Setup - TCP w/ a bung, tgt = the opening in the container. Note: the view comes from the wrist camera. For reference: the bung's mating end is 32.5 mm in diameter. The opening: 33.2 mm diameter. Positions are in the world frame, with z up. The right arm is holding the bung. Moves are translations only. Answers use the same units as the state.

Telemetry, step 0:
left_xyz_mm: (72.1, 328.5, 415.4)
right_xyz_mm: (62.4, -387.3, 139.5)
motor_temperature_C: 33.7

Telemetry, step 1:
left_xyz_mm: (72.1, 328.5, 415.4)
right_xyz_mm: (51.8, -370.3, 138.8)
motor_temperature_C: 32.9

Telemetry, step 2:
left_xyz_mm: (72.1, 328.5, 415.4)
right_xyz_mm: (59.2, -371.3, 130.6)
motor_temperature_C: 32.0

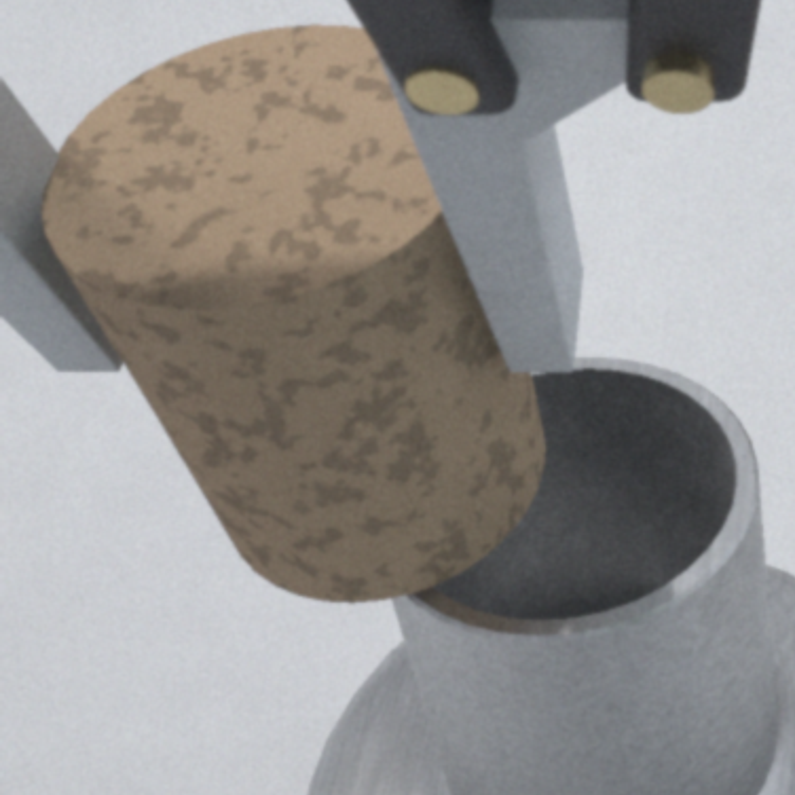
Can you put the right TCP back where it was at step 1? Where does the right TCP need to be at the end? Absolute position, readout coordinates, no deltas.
(51.8, -370.3, 138.8)

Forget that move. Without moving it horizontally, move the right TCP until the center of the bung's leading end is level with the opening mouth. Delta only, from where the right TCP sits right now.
(0.0, 0.0, -1.5)

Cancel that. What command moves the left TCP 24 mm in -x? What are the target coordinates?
(48.1, 328.5, 415.4)
